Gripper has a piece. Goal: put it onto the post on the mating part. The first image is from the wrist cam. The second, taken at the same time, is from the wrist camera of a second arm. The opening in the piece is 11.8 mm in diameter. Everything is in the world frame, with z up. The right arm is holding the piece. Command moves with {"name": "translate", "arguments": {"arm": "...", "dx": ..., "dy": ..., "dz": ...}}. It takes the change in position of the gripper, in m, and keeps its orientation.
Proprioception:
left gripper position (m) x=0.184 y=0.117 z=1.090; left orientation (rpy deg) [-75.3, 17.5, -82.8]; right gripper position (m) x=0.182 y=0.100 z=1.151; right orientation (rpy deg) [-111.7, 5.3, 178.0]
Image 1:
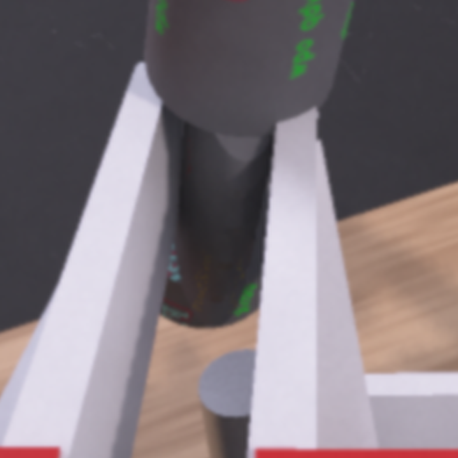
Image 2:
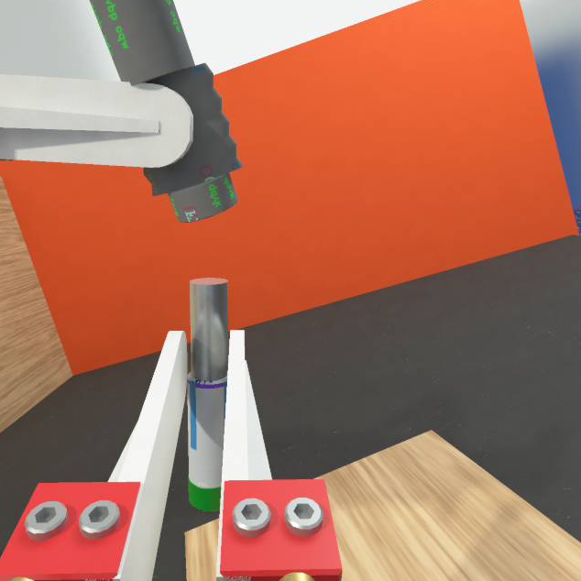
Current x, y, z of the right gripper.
x=0.182 y=0.100 z=1.151
